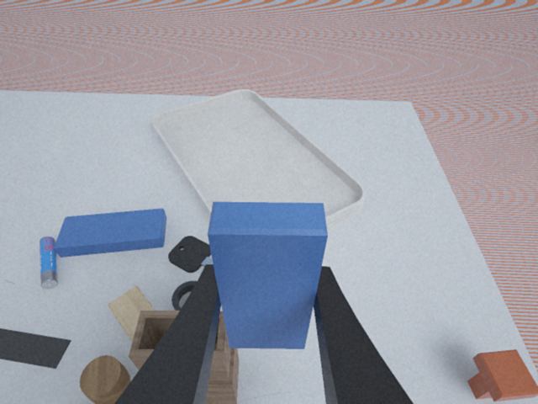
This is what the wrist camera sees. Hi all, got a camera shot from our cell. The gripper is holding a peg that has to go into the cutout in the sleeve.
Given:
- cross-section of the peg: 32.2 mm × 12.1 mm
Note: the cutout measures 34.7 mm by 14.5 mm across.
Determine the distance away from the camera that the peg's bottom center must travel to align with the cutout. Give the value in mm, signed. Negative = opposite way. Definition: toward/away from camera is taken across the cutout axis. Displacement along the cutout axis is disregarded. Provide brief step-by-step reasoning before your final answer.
Bottom at (267, 335), cutout at (179, 332)
Gap along the axis ≈ 2.8 mm
Pushed straight in, it lands at (267, 338)
Its miss has a component of 29.5 px toward the camera
Scale that way ≈ 2.15 px/mm
Offset = 29.5 / 2.15 = 13.7 mm
Final answer: 13.7
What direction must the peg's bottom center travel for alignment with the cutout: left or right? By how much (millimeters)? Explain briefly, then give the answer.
Bottom at (267, 335), cutout at (179, 332)
Gap along the axis ≈ 2.8 mm
Pushed straight in, it lands at (267, 338)
Its miss has a component of 84.5 px right
Scale that way ≈ 2.26 px/mm
Offset = 84.5 / 2.26 = 37.4 mm
Final answer: 37.4 mm left
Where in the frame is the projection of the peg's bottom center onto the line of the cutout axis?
(178, 329)
